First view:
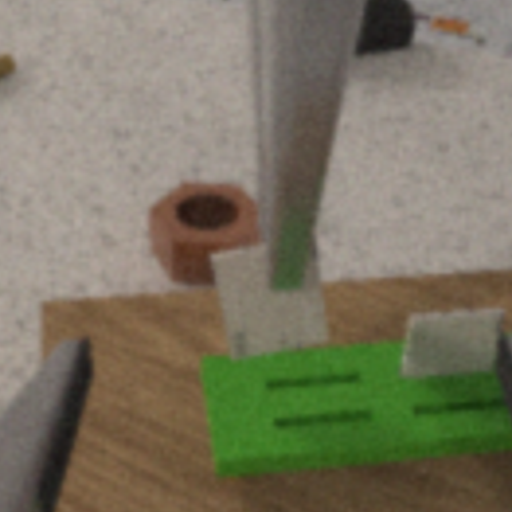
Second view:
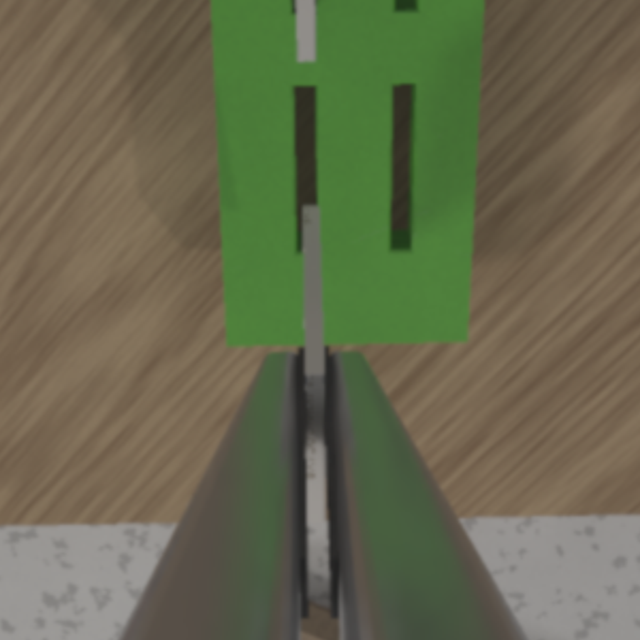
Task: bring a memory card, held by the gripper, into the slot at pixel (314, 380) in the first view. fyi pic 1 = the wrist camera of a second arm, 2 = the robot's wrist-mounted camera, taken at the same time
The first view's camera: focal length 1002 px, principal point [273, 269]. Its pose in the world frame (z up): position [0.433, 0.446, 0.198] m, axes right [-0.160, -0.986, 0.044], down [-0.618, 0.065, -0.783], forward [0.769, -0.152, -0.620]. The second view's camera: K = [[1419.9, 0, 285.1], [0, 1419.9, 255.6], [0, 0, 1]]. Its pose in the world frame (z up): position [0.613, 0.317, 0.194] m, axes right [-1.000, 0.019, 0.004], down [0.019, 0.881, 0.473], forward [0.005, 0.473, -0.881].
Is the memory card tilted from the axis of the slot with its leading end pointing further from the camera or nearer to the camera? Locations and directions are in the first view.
Further

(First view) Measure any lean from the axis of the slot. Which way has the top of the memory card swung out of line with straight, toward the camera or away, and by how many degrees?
Toward the camera, 2°

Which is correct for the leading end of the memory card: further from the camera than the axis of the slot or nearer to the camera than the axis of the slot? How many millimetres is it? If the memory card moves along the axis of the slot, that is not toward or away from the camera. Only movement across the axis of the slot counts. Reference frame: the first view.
Nearer, 2.7 mm

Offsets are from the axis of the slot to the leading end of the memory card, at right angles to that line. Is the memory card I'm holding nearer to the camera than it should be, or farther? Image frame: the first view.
It's nearer than it should be.

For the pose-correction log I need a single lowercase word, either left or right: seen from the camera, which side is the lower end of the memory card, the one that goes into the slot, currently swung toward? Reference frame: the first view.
right

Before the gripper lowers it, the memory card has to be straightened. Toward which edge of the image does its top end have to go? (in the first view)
Right
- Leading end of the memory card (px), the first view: [279, 348]
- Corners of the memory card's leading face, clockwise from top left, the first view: [230, 355], [326, 336], [328, 341], [232, 360]
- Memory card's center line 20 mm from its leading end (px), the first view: [269, 287]
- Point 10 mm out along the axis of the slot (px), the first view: [317, 351]
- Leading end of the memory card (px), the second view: [311, 279]
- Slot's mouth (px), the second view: [306, 171]
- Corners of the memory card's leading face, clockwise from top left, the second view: [302, 205], [319, 204], [320, 347], [304, 347]
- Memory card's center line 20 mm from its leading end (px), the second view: [314, 381]
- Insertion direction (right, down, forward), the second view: [0.00, -0.47, 0.88]
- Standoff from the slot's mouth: 12.5 mm
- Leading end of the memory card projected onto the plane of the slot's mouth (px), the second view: [309, 235]
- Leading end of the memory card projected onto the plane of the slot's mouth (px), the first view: [277, 384]
